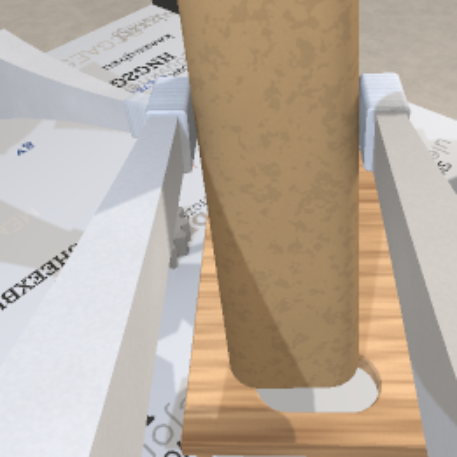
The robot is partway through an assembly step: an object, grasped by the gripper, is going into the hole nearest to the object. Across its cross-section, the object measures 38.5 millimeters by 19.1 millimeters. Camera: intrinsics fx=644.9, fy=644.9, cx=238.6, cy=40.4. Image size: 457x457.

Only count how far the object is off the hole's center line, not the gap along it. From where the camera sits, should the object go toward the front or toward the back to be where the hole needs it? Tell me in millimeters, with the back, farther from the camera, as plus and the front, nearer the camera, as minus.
+5.1 mm

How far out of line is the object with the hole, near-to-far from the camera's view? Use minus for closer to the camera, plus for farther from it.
-5.1 mm

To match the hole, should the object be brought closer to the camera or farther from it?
Farther

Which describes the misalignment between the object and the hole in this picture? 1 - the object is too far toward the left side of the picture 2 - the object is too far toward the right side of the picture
1

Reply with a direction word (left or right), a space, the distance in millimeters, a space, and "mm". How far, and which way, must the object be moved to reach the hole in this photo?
right 7.1 mm

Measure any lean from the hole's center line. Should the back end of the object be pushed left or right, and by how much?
Right, 2°

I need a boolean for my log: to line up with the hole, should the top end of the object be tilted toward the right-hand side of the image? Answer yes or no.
yes

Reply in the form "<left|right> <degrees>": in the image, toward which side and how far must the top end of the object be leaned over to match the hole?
right 2
